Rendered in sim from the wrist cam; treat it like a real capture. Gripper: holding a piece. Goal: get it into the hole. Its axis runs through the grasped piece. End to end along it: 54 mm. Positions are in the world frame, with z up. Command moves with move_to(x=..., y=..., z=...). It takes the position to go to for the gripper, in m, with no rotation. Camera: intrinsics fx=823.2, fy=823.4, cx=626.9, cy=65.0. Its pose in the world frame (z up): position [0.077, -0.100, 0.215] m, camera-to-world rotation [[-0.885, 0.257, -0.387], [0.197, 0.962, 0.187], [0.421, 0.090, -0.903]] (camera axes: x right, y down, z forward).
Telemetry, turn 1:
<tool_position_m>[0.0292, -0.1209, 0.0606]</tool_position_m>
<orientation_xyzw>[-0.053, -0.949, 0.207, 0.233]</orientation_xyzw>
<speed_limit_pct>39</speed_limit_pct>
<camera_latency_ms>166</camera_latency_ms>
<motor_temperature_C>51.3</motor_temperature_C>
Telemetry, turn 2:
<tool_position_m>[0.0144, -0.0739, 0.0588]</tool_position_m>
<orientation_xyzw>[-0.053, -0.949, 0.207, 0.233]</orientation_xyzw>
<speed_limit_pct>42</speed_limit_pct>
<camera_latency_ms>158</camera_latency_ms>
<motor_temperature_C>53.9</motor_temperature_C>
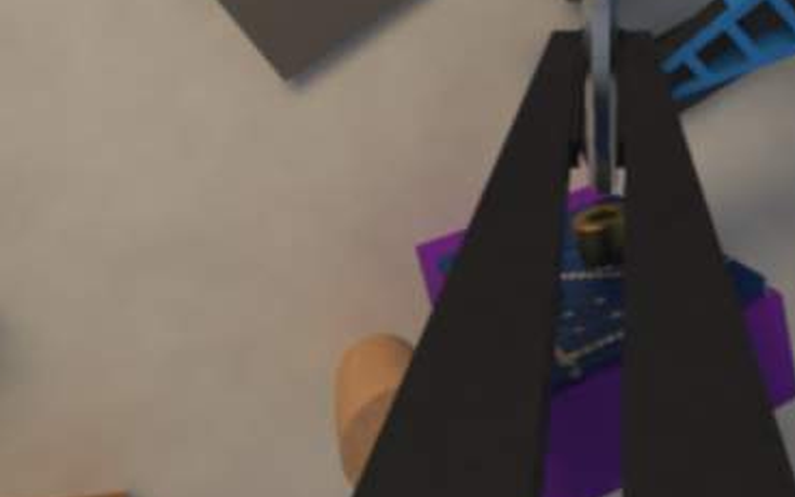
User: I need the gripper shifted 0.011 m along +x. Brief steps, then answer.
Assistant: Now at [0.0144, -0.0739, 0.0588]
Move by [0.0110, 0.0000, 0.0000]
x: 0.0144 + 0.0110 = 0.0254
y: -0.0739 + 0.0000 = -0.0739
z: 0.0588 + 0.0000 = 0.0588
Answer: move_to(x=0.0254, y=-0.0739, z=0.0588)
